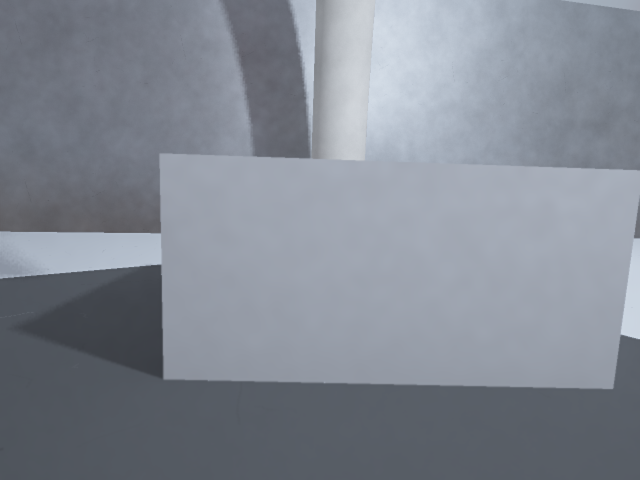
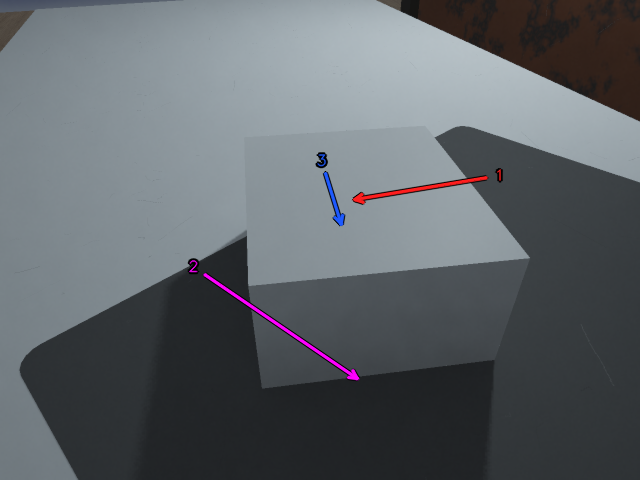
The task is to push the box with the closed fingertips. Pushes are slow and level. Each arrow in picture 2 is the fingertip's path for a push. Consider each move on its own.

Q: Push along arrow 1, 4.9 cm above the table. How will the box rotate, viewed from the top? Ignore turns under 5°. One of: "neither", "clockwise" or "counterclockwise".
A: counterclockwise

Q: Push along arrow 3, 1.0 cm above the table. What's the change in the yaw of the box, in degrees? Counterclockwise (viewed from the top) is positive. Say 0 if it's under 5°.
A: 0
